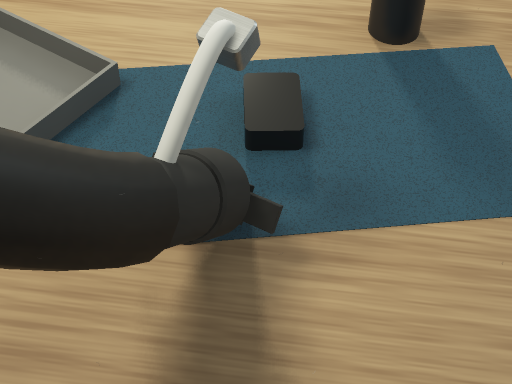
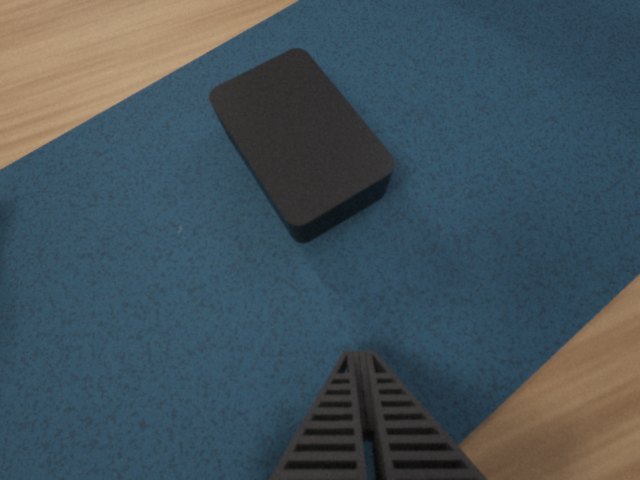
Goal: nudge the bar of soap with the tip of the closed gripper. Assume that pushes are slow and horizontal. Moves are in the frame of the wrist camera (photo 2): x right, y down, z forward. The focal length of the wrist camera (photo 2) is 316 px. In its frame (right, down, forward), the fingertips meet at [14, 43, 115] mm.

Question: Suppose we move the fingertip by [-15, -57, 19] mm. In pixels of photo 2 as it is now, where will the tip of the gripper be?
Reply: [316, 205]

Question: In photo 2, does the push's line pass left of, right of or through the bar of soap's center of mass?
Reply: Through it

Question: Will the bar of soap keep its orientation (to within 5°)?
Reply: Yes

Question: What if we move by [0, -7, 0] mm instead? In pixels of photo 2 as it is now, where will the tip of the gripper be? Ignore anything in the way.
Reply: [358, 336]
